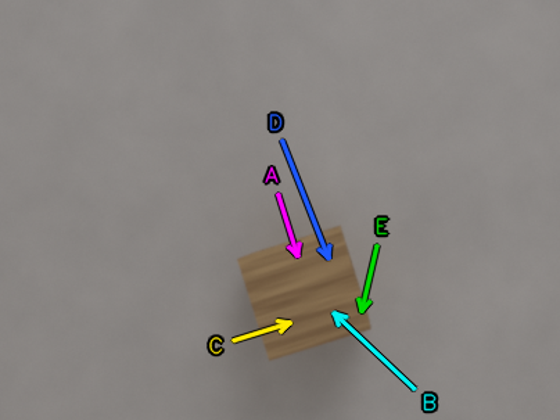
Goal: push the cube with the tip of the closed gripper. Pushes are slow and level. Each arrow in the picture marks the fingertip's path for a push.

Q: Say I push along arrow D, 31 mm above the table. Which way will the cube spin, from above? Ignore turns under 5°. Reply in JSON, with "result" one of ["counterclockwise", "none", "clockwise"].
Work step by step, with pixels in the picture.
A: The push goes from (282, 140) to (328, 257).
In the picture, it goes mostly down.
The center of mass is at (307, 288).
The push's line passes right of the center of mass.
Pushing down, right of the center of mass, turns it clockwise.
Answer: {"result": "clockwise"}
